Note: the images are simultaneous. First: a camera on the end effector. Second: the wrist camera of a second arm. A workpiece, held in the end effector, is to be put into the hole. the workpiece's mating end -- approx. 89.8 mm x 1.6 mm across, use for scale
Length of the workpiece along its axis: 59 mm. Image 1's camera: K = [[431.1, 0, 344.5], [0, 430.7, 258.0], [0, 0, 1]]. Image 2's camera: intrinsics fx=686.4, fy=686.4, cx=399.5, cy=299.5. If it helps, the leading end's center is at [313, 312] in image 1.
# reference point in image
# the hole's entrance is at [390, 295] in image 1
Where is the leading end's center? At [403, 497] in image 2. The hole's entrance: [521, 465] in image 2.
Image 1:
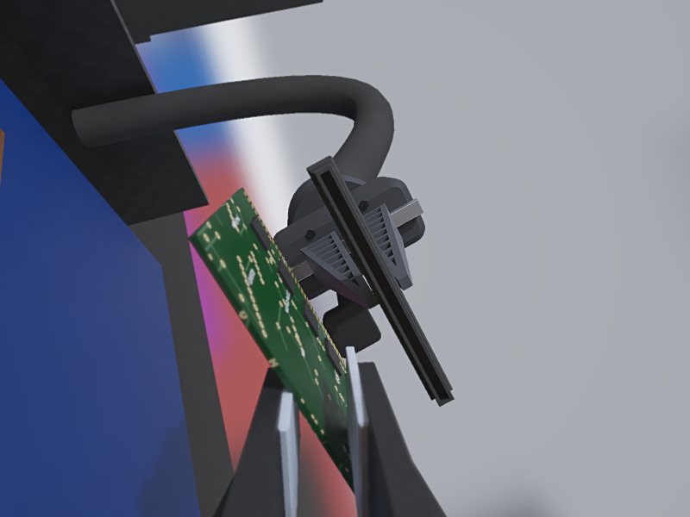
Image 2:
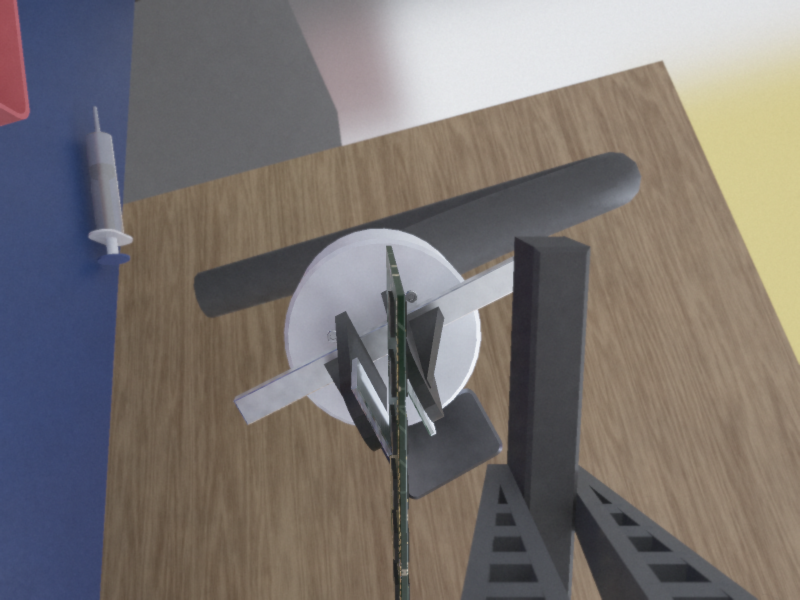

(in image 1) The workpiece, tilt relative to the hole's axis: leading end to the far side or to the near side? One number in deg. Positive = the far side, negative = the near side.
-3
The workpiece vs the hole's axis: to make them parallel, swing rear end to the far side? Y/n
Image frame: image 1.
No
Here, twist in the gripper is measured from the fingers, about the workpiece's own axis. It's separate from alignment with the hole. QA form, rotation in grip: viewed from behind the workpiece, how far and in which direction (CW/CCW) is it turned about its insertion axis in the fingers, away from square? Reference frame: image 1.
26° CCW
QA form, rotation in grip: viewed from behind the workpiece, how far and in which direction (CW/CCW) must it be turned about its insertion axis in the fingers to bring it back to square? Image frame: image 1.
26° CW
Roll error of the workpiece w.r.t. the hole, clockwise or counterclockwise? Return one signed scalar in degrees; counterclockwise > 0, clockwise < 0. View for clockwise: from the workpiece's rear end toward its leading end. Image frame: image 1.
-1
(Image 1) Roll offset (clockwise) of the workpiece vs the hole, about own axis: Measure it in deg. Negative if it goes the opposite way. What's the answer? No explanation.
1
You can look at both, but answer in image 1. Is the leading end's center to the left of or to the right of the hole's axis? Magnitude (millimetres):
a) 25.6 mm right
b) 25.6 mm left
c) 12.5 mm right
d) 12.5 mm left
b
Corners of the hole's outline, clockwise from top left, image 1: [320, 176], [330, 171], [449, 397], [440, 401]
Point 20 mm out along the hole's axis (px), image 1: [403, 318]
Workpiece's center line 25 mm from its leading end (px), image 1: [315, 350]
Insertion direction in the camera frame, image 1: [-0.09, -0.24, 0.97]
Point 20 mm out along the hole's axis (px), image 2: [503, 428]
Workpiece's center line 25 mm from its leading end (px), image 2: [397, 445]
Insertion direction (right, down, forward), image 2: [0.04, 0.20, -0.98]
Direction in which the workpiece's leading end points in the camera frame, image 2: [0.06, 0.24, -0.97]
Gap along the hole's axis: 3.8 mm
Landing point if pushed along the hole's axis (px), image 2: [404, 505]
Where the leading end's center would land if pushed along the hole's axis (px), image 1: [313, 308]
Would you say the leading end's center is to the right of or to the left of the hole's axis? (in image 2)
Left
